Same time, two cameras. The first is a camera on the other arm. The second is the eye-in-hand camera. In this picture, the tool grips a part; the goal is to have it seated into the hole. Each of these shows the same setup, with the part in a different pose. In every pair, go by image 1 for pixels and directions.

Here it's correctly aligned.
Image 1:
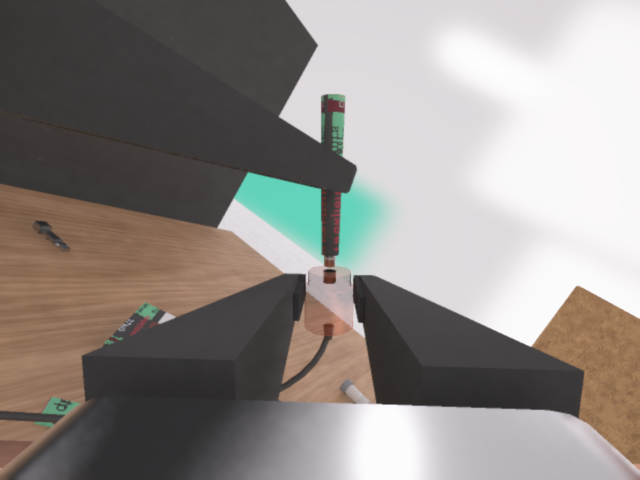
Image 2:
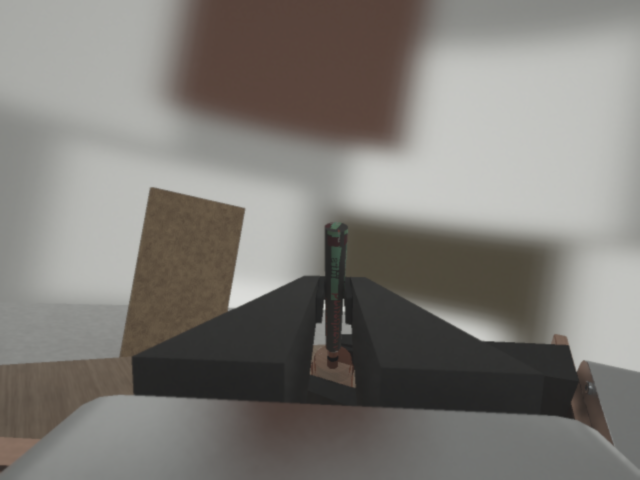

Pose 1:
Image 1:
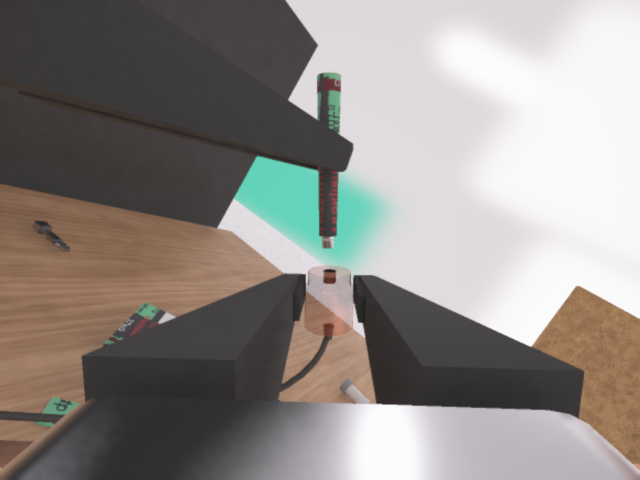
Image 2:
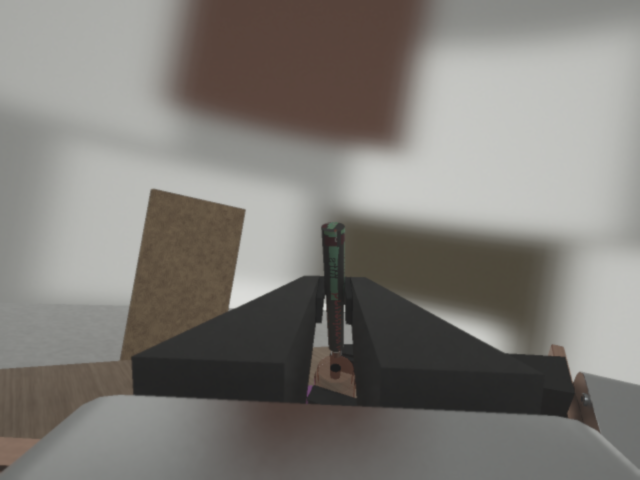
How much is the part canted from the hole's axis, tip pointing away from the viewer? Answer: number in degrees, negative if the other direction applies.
-2
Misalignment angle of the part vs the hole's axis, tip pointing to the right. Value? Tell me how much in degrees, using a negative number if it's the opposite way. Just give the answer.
+1
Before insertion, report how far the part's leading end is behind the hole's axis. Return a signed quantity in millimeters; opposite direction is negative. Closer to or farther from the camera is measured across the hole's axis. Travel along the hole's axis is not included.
-0.5
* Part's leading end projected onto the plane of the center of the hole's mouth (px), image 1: (327, 271)
